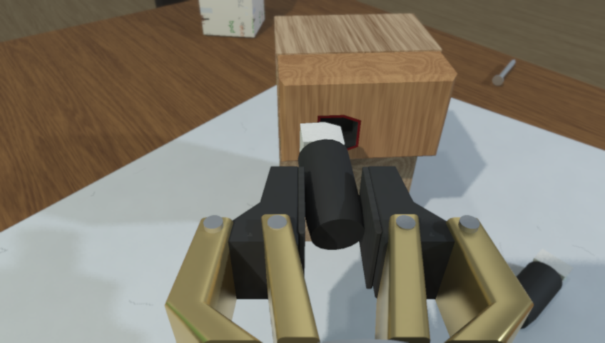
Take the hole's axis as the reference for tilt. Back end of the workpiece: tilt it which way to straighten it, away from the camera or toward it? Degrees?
Toward the camera, 8°

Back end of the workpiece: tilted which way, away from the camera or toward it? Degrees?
Away from the camera, 8°

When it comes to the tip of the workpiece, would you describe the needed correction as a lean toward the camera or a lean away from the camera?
Away

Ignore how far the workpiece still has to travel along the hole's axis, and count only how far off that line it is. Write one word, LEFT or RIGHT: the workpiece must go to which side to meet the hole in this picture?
RIGHT

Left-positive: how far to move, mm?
-7 mm

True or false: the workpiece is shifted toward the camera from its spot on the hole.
True
